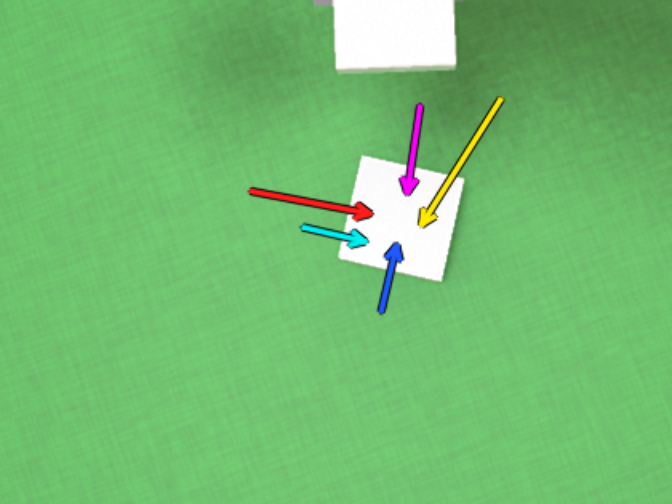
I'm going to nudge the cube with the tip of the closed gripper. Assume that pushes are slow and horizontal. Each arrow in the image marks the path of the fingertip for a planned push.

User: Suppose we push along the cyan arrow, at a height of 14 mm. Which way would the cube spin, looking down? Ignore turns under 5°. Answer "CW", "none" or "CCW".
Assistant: CCW
